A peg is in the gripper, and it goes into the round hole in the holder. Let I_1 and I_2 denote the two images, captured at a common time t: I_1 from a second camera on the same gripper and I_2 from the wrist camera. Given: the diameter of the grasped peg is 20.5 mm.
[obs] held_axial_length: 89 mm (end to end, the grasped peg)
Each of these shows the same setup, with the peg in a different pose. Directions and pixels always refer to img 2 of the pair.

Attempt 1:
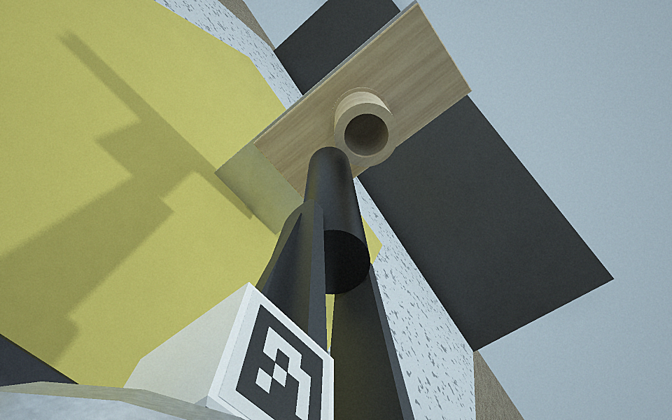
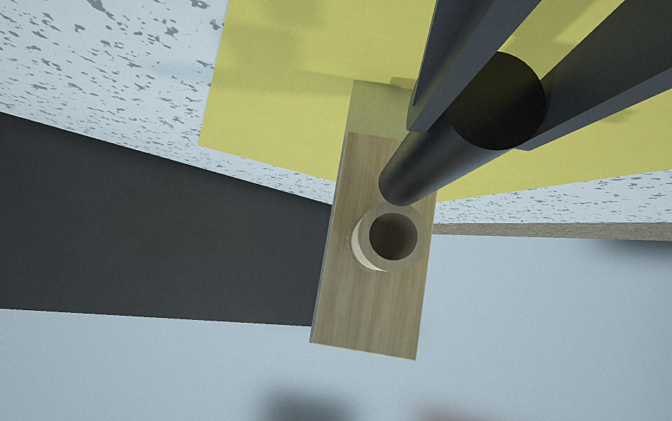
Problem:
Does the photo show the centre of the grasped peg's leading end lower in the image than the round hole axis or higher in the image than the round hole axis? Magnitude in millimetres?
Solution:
Higher, 23.0 mm
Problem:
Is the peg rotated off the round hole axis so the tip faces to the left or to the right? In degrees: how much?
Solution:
0°

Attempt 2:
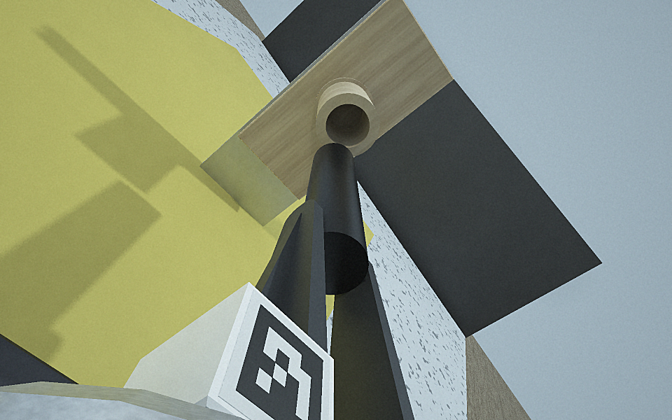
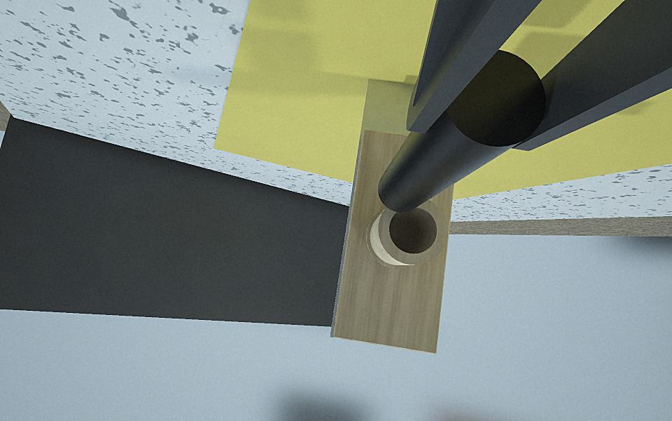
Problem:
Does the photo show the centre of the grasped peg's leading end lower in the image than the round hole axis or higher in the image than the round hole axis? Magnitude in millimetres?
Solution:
Higher, 17.2 mm
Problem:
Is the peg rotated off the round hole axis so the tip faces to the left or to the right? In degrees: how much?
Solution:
Left, 2°

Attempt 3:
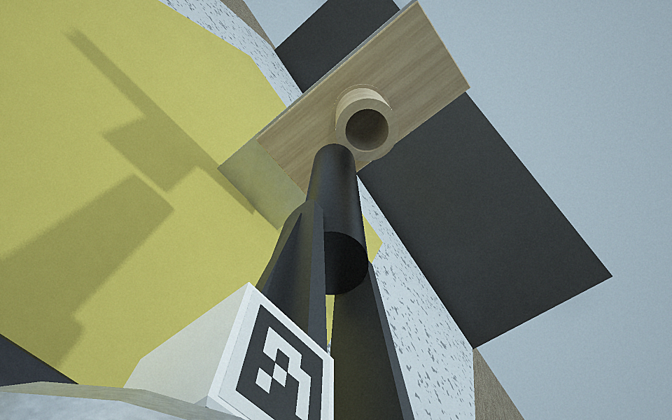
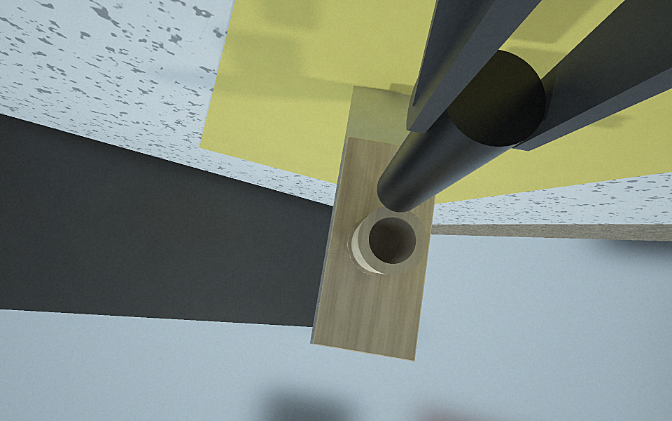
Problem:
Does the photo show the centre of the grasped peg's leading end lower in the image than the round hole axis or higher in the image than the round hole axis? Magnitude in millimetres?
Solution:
Higher, 21.7 mm
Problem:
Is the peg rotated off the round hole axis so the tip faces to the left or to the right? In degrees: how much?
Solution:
0°

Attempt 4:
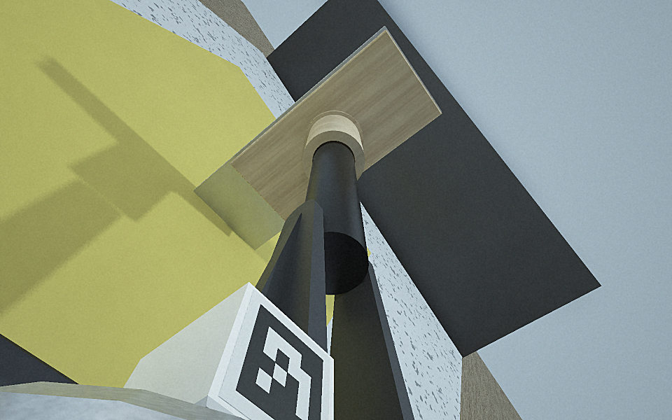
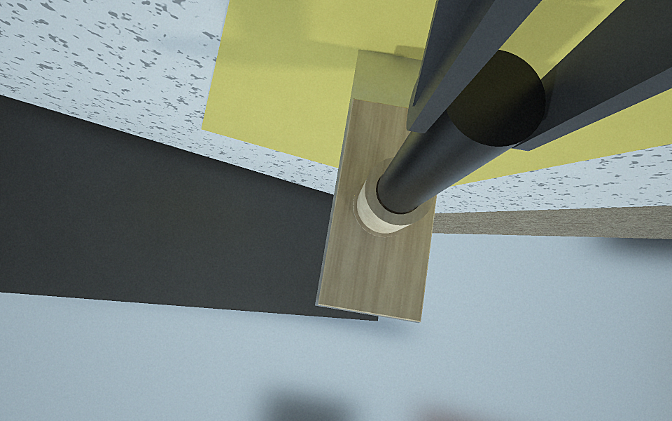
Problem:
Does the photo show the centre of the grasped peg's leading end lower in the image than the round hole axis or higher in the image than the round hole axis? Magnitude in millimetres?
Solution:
0.0 mm
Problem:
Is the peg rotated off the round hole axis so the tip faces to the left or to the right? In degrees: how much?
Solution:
0°
